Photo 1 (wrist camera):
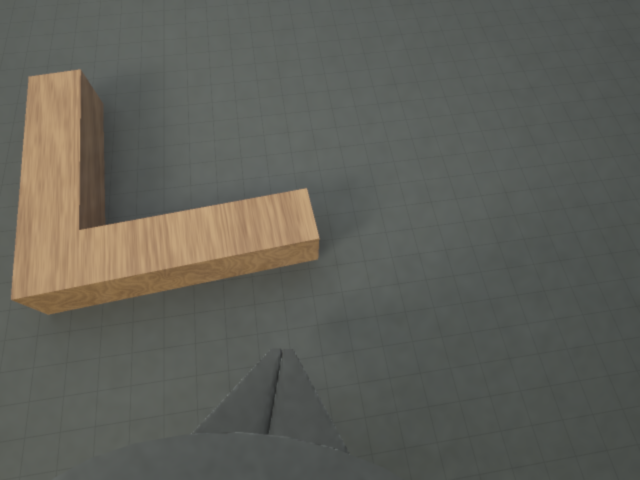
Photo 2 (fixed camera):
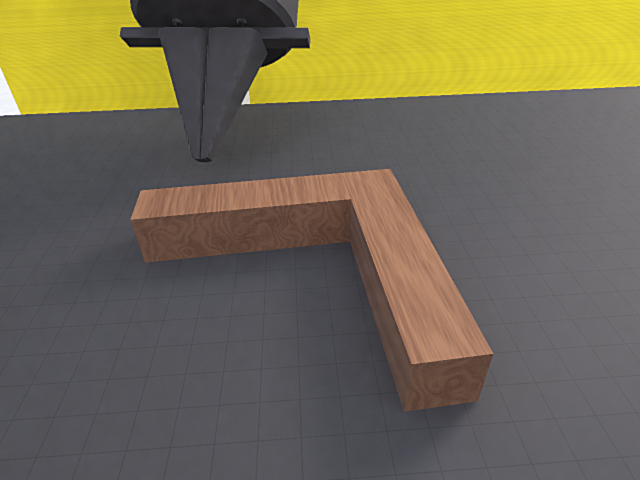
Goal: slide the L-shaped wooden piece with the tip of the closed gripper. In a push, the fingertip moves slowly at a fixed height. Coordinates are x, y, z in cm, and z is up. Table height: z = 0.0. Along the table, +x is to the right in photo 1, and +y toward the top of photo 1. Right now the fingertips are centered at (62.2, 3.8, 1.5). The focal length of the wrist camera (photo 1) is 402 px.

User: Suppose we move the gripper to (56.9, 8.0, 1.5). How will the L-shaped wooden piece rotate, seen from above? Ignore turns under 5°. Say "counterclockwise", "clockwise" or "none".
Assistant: none
